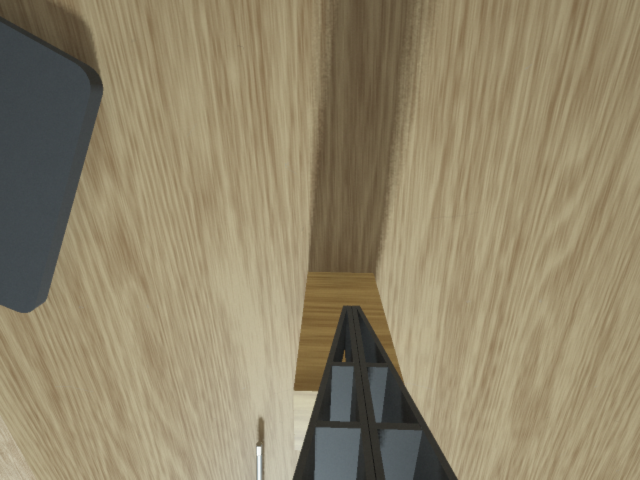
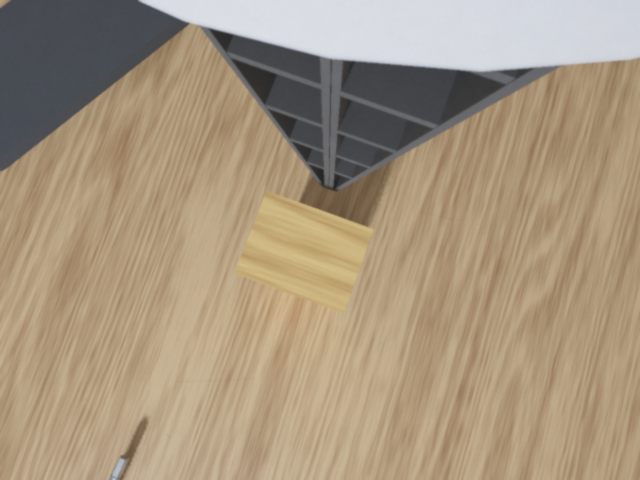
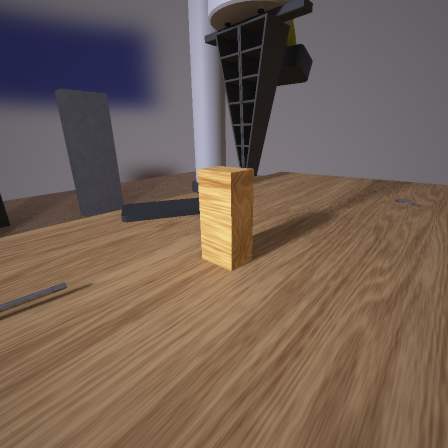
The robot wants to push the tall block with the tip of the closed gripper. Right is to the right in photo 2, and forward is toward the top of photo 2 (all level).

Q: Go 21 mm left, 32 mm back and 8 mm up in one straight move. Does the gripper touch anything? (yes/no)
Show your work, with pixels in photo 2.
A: Path of the gripper's tip: [336, 168] to [278, 247]
Height above the table: 78 mm to 86 mm
After 12 mm, a finger hits the tall block at [306, 207].
Answer: yes
